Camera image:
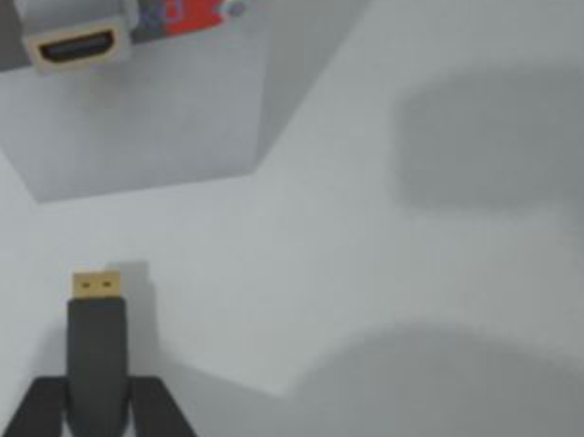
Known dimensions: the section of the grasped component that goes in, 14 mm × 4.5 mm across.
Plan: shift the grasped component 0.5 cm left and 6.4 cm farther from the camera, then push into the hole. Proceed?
No. That move goes the wrong way. Turn the grasped component 6° counterclockwise, as seen from its rear end. Shift the grasped component 0.5 cm left and 6.4 cm closer to the camera. Then slide it straight in.

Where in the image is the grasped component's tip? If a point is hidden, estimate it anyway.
[96, 274]

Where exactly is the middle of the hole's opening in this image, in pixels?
[77, 48]

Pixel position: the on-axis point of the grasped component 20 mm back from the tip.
[97, 338]

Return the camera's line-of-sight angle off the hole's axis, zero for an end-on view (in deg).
42

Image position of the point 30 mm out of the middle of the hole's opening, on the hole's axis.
[75, 180]

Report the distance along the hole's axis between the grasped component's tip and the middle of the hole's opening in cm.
2.0 cm

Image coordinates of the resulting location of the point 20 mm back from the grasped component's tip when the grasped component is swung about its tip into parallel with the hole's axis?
[97, 338]

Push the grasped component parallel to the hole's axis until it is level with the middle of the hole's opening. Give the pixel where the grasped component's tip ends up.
[96, 216]
